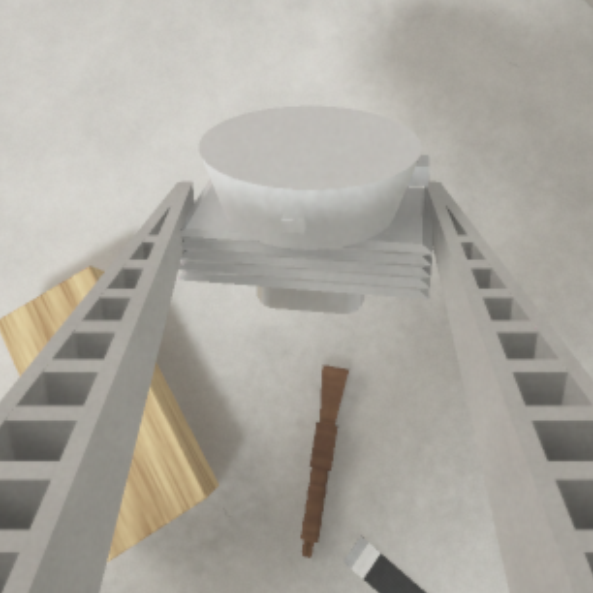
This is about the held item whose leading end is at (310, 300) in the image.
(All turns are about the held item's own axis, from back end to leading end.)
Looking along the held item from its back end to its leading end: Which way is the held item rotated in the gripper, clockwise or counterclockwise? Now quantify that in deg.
8 degrees clockwise

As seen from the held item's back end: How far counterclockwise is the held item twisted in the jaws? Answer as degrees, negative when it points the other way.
-8

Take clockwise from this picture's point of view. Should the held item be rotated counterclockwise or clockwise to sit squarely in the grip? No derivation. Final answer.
Counterclockwise
